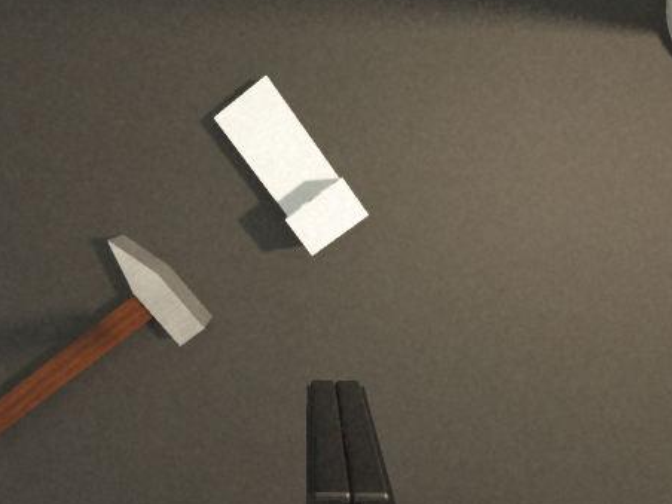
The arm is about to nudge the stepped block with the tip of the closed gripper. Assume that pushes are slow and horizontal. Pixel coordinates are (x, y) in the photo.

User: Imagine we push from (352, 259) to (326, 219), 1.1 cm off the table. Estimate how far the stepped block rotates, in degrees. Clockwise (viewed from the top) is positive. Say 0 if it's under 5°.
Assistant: 0
